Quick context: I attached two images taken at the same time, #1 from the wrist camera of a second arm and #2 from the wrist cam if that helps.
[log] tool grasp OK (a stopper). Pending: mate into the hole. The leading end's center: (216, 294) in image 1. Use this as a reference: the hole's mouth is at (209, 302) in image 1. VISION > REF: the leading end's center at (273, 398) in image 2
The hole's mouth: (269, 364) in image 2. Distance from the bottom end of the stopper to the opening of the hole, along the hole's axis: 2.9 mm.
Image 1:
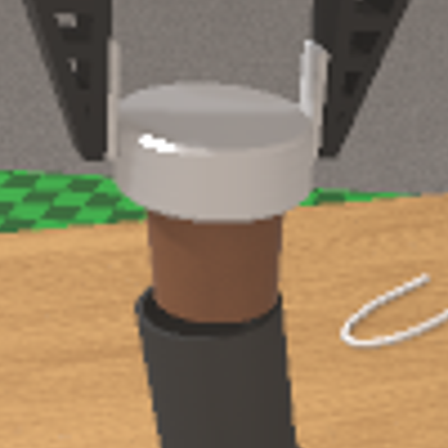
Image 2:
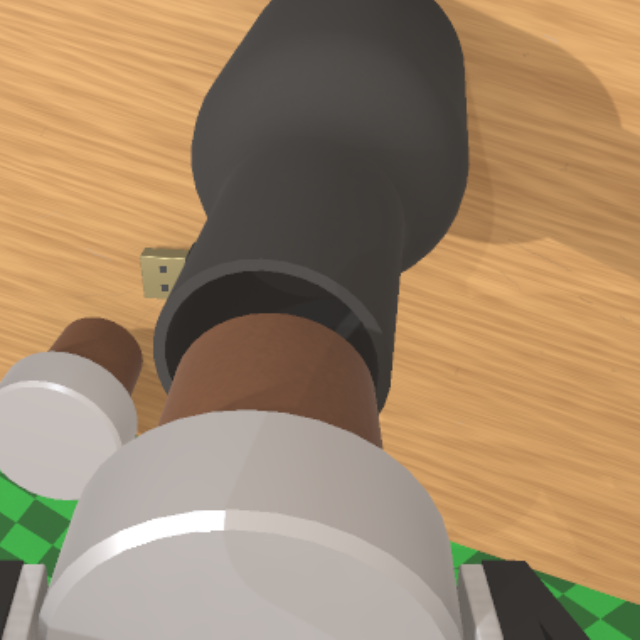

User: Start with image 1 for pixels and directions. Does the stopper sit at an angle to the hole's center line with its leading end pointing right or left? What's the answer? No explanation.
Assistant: left

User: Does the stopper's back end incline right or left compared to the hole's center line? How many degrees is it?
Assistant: right, 6°

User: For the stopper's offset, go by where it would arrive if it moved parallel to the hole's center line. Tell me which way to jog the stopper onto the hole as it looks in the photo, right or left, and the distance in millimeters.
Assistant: Left, 2 millimeters

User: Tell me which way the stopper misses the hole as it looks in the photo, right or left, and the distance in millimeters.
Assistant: Right, 2 millimeters

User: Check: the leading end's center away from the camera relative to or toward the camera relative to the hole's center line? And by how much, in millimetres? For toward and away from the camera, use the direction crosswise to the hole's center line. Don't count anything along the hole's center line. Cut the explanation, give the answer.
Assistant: toward, 2 mm

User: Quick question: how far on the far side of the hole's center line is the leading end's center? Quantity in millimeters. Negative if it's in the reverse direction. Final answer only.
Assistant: -2

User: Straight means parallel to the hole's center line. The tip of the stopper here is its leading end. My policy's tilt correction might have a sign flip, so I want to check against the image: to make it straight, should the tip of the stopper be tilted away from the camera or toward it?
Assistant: The tip should be tilted away from the camera.

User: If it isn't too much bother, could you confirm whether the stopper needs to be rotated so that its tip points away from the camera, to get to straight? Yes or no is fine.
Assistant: Yes
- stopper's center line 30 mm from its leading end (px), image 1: (214, 148)
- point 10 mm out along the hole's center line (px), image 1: (203, 257)
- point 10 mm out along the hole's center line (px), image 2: (254, 419)
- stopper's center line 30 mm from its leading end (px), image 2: (253, 615)
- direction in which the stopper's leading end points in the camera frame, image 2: [0.08, -0.43, 0.90]
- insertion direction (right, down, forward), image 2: [0.19, -0.42, 0.89]
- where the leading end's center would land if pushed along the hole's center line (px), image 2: (277, 383)
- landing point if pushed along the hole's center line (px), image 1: (218, 306)
